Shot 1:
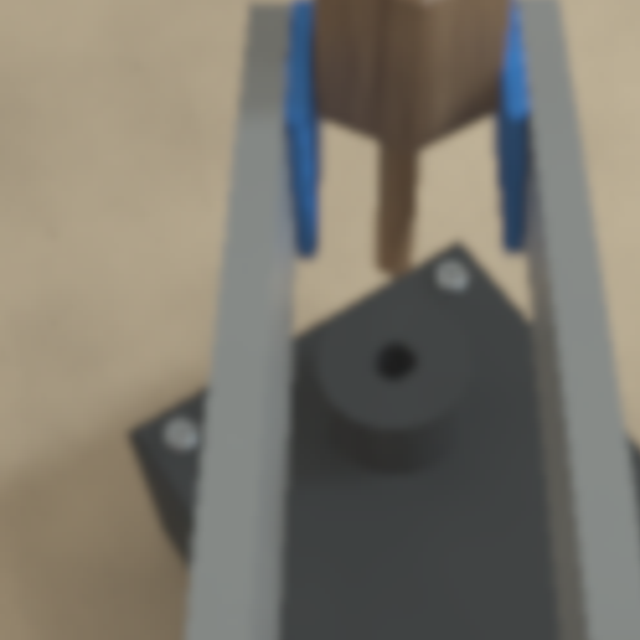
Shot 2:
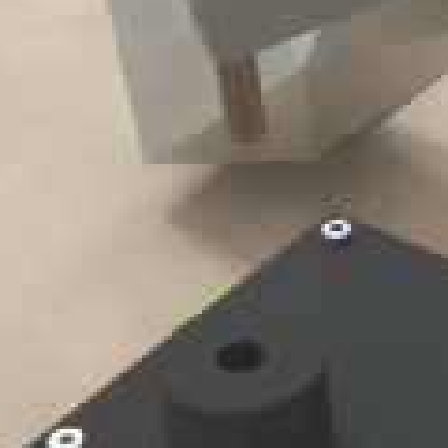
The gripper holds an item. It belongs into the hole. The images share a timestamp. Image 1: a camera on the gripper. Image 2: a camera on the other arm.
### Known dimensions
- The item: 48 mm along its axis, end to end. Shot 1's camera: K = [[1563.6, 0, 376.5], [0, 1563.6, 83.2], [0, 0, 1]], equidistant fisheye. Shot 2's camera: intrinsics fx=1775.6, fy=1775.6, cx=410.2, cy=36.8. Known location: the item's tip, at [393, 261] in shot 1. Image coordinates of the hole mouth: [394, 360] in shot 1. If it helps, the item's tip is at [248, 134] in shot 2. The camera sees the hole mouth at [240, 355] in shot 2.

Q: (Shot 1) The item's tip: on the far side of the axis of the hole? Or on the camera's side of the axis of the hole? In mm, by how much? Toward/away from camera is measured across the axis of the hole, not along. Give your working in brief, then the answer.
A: Shot 1: tip at [393, 261], hole at [394, 360]
Shot 2: tip at [248, 134], hole at [240, 355]
Let g be the gap along the axis, d the offset away from shot 1's camera, and s the offset to the right in shot 1
s ≈ 0.4 mm
In shot 1 it looks 10.4 mm out along the axis: 0.49 g + 0.87 d = 10.4
In shot 2 it looks 22.1 mm out along the axis: 0.78 g - 0.13 d + 0.61 s = 22.1
Solving: g = 27.4 mm, d = -3.5 mm
So: 3.5 mm to the camera's side
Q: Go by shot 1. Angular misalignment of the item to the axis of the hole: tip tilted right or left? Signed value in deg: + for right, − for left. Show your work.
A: Tip at [393, 261]
30 mm back along its center line: [404, 67]
If it were straight, that would be at [385, 77]
The difference has a component of 19.1 px right
At about 11.12 px/mm, that's 19.1 / 11.12 = 1.7 mm
Its back end leans asin(1.7 / 30) = 3° that way, so its tip points left
So: -3
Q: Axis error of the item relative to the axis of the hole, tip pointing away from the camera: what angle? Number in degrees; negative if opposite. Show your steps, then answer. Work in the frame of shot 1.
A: If it were straight, the item would be seen about 33° from end-on
It's seen about 36° from end-on
Its back end leans 36 - 33 = 3° away from the camera, so its tip points towards the camera
So: -3
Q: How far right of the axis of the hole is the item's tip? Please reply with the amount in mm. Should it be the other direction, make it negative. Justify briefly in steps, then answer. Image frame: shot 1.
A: Tip at [393, 261], hole at [394, 360]
Gap along the axis ≈ 27.3 mm
Pushed straight in, it lands at [398, 386]
Its miss has a component of 3.1 px right
Scale that way ≈ 8.34 px/mm
Offset = 3.1 / 8.34 = 0.4 mm
So: +0.4
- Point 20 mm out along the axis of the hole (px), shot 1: [390, 271]
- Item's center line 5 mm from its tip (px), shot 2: [241, 92]
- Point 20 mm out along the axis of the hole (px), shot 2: [222, 204]
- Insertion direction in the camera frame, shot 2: [0.05, 0.87, 0.48]
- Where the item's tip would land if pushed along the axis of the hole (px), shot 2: [270, 345]
